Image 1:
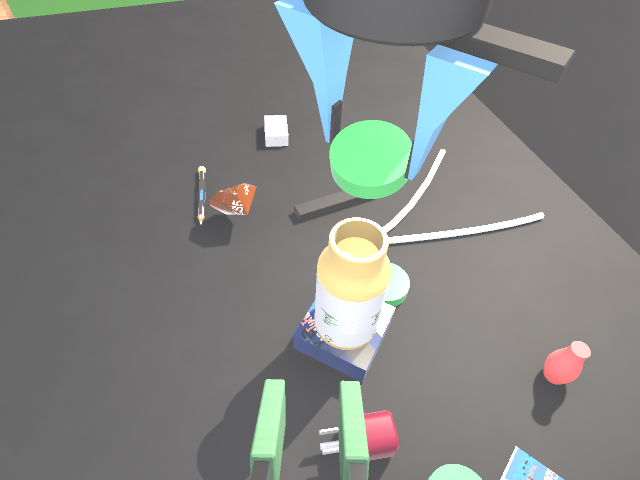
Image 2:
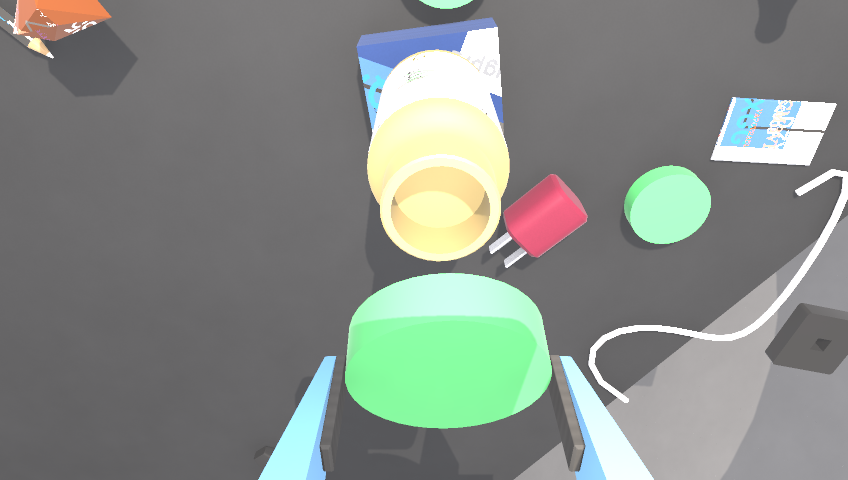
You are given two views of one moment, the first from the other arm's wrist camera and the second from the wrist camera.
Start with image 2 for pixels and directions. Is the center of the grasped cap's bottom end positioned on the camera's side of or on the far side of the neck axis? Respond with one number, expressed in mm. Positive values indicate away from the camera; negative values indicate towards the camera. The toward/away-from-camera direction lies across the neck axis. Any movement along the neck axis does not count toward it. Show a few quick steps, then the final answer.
Image 2: leading end at (445, 334), neck at (440, 212)
Image 1: leading end at (370, 165), neck at (358, 238)
Let g be the gap along the axis, d the offset away from image 2's camera, and s the offset to the right in image 2
s ≈ -0.2 mm
In image 2 it looks 27.0 mm out along the axis: 0.48 g + 0.88 d = 27.0
In image 1 it looks 39.1 mm out along the axis: 0.65 g - 0.71 d - 0.27 s = 39.1
Solving: g = 58.6 mm, d = -1.3 mm
Answer: -1.3
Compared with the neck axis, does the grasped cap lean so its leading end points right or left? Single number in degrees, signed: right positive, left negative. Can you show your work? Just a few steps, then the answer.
Leading end at (445, 334)
10 mm back along its center line: (447, 375)
If it were straight, that would be at (447, 367)
The difference has a component of 0.1 px right
At about 4.85 px/mm, that's 0.1 / 4.85 = 0.0 mm
Its back end leans asin(0.0 / 10) = 0° that way
Answer: 0
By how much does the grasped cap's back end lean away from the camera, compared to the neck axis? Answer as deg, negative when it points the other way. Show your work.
Leading end at (445, 334)
10 mm back along its center line: (447, 375)
If it were straight, that would be at (447, 367)
The difference has a component of 8.9 px away from the camera
At about 3.55 px/mm, that's 8.9 / 3.55 = 2.5 mm
Its back end leans asin(2.5 / 10) = 14° that way, so its leading end points towards the camera
Answer: 14
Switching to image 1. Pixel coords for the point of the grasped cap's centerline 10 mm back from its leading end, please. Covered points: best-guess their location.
(371, 153)
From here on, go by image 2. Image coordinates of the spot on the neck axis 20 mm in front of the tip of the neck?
(442, 246)
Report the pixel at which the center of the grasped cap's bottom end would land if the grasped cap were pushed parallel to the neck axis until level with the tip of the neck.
(439, 208)
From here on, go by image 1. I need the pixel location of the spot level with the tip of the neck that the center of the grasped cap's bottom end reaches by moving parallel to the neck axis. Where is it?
(359, 237)
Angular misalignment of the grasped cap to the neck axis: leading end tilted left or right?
Right
